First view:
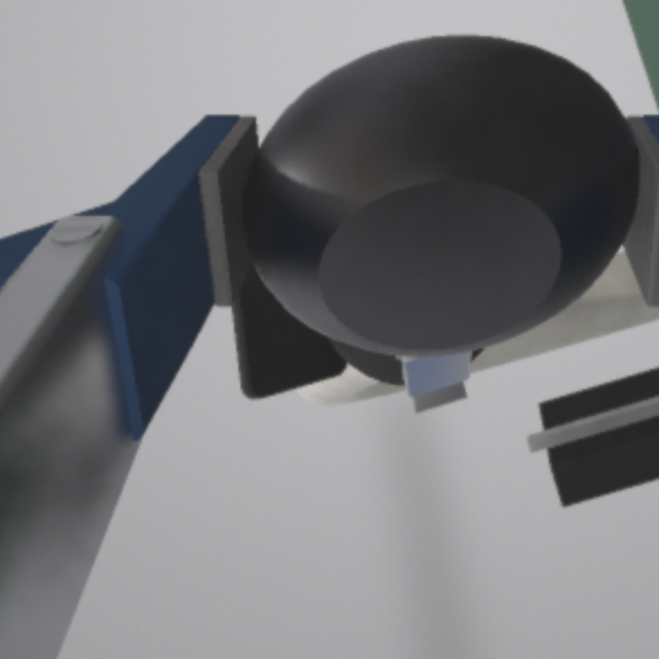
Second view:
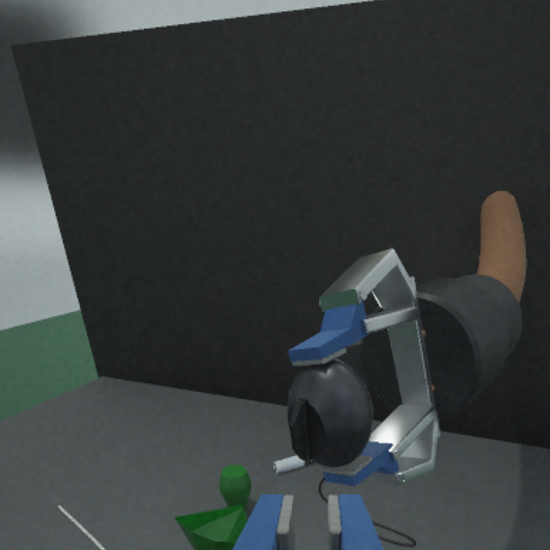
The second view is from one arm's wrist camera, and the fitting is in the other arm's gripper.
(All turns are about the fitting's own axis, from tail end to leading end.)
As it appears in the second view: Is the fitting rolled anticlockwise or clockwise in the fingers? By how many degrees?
Clockwise, 14.9°
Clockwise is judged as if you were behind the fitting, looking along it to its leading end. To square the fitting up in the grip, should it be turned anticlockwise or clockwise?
Clockwise
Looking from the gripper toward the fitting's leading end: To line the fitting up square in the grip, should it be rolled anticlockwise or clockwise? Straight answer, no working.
Clockwise
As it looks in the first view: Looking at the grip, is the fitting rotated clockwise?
No
